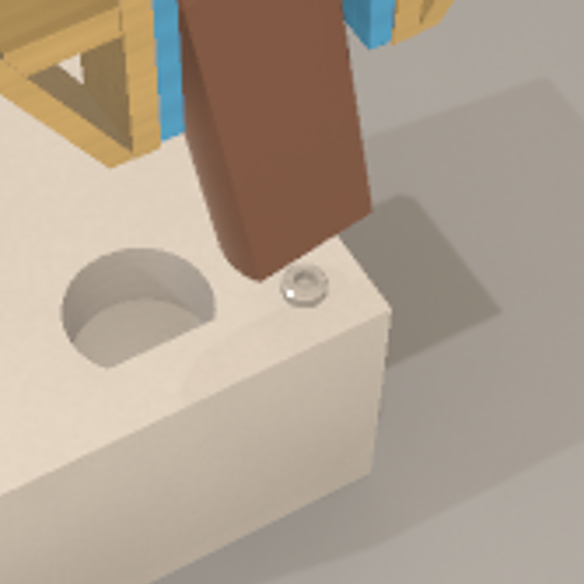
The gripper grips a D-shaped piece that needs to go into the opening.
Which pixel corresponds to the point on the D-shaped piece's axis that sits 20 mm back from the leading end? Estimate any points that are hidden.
[247, 18]
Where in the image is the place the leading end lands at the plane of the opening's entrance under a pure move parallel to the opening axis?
[288, 375]
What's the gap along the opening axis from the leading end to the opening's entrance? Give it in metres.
0.0179 m
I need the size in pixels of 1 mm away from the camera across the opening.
9.4
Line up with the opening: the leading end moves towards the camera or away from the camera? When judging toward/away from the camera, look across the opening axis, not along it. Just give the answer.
Away
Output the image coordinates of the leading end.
[294, 221]
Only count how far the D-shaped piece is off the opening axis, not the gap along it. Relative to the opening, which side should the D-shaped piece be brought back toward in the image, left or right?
Left
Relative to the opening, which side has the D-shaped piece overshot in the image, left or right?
Right
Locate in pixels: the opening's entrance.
[138, 309]
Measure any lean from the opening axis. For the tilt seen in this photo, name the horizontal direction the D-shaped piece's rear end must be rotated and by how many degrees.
Right, 10.1°
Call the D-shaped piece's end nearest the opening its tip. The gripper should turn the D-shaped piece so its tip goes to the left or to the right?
So the tip goes to the left.
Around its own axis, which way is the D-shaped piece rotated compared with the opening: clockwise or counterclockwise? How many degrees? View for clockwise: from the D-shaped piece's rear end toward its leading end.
0.0°
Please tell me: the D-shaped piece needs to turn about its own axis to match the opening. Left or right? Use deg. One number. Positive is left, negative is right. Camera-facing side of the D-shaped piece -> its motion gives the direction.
0.0
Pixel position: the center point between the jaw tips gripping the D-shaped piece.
[252, 61]
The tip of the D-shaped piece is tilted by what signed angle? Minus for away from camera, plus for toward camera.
-5.9°
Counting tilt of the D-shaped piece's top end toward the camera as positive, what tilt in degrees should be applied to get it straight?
-5.9°
